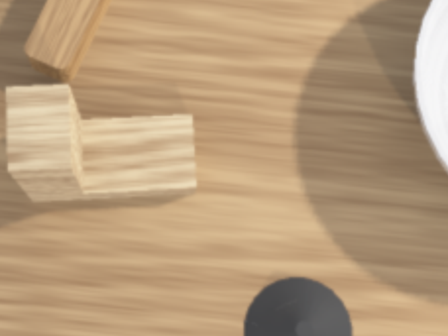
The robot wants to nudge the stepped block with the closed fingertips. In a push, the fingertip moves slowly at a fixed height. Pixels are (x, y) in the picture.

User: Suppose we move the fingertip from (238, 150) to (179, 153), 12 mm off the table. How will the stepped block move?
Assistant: It slides along with almost no turn.
